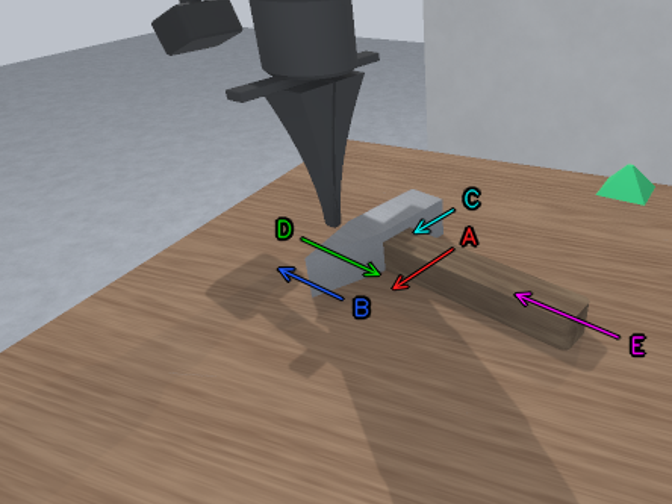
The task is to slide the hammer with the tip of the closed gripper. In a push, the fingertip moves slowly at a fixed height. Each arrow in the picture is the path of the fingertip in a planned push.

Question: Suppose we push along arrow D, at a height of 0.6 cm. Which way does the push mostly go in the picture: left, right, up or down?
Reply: right

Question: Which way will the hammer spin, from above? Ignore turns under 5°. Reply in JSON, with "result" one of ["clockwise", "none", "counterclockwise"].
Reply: {"result": "counterclockwise"}
